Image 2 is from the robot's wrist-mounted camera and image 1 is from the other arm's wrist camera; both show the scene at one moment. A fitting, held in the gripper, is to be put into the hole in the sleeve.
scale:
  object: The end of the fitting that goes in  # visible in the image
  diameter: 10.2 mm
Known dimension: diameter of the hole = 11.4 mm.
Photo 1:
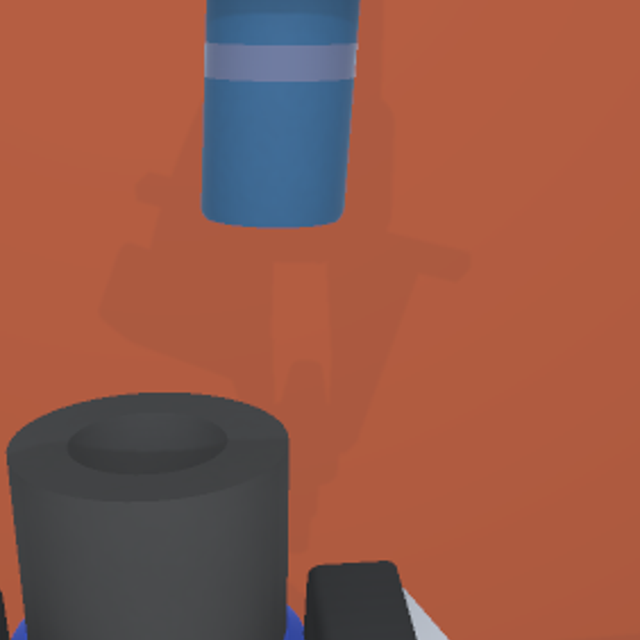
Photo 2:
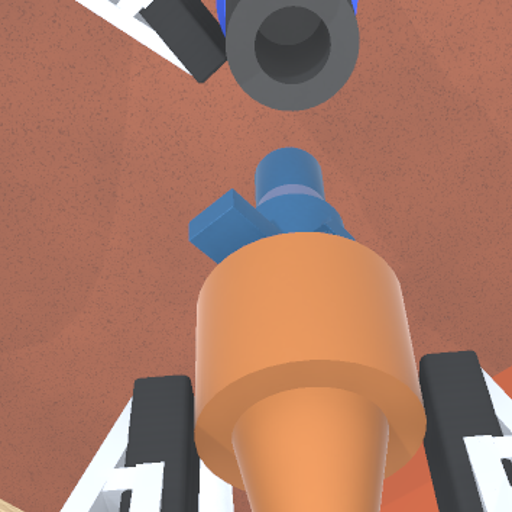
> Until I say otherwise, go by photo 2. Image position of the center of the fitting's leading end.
[288, 175]

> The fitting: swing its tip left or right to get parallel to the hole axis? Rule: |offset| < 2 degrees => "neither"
neither

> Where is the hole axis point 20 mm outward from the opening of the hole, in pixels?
[301, 111]

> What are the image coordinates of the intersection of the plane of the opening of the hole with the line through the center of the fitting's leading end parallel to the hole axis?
[284, 133]

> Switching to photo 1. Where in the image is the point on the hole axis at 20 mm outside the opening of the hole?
[131, 141]

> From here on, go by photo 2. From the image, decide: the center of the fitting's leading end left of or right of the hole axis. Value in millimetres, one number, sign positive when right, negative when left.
-2.9

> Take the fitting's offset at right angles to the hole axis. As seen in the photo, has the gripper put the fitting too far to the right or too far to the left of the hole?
It has put it too far to the left.

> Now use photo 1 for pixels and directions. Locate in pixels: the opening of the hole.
[147, 442]

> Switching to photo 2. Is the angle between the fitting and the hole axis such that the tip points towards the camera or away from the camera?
towards

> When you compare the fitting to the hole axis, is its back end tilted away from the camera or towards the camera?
away

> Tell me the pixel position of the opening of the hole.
[292, 46]

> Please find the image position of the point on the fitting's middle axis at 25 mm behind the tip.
[298, 290]

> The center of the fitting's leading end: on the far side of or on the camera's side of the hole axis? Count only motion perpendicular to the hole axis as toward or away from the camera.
far side

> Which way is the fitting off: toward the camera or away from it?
Away from the camera, 13.5 mm.

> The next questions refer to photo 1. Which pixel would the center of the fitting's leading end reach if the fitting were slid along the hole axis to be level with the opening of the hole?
[270, 387]

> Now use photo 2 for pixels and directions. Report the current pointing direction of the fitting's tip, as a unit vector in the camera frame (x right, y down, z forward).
[-0.05, -0.80, 0.60]

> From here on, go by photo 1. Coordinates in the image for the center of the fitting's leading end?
[271, 216]
